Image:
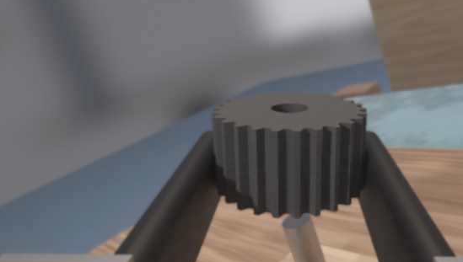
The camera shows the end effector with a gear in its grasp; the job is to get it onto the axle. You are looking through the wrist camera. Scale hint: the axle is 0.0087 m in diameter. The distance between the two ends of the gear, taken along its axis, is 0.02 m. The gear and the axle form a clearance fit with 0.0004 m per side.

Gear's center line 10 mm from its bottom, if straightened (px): (278, 146)
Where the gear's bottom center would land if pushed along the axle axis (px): (305, 227)
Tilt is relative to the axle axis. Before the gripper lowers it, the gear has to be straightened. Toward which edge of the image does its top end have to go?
Left
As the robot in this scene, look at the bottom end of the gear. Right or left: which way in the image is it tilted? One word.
left
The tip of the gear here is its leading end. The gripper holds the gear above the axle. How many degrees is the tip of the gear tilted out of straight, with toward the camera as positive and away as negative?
-4.4°
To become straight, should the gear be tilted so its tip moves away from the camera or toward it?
It should be tilted so its tip moves toward the camera.
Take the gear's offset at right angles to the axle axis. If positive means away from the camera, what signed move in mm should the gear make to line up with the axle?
+5.4 mm
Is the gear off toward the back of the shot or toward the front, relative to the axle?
Toward the front
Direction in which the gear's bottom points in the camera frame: [0.00, 0.97, 0.24]
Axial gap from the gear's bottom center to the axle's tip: 14.3 mm
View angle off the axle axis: 62.4 degrees
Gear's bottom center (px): (289, 180)
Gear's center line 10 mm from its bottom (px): (289, 144)
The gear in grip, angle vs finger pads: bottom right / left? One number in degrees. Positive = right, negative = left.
0.0
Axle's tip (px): (296, 220)
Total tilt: 17.3 degrees
